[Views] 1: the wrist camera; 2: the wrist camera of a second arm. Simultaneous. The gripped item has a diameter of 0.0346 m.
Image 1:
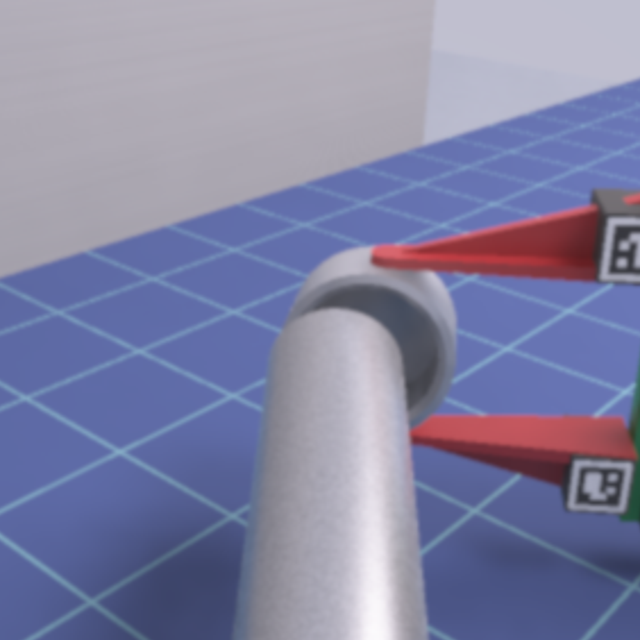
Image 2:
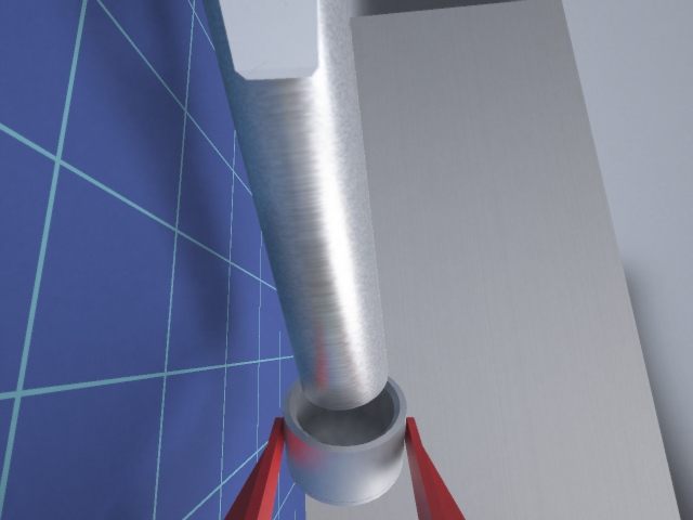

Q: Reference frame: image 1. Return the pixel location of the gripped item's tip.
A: (334, 369)

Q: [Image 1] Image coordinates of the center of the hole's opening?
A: (365, 360)

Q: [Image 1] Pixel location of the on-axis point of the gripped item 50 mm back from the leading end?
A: (332, 489)

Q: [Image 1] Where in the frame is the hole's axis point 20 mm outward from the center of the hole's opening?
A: (358, 392)

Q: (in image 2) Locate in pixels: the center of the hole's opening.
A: (344, 400)

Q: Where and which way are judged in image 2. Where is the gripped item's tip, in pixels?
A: (344, 374)

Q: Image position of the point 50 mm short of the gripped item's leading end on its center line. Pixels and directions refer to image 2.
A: (323, 261)

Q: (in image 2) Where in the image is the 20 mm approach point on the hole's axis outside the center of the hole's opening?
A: (344, 356)

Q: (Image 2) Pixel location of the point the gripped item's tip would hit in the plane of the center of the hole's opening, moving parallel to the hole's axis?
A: (344, 387)

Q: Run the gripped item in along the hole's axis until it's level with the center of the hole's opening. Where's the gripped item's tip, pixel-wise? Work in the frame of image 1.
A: (337, 359)

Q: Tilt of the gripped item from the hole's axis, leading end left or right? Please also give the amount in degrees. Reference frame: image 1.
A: left, 8°

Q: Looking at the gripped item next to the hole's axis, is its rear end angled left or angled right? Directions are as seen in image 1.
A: right

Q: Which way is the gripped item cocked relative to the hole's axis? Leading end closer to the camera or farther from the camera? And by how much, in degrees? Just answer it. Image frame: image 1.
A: closer, 6°

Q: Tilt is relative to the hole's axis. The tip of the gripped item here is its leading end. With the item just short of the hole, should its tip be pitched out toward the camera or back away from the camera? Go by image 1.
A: Back away from the camera

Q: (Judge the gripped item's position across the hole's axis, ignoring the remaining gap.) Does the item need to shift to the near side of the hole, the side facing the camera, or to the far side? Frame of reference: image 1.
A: near

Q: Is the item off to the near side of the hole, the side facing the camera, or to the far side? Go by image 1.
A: far

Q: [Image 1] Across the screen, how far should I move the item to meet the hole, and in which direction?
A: 7.2 mm to the right

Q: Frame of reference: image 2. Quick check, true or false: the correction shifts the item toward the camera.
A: True

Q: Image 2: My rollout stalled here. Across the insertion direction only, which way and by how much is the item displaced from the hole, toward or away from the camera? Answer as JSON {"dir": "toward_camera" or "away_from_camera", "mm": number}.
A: {"dir": "away_from_camera", "mm": 7.4}
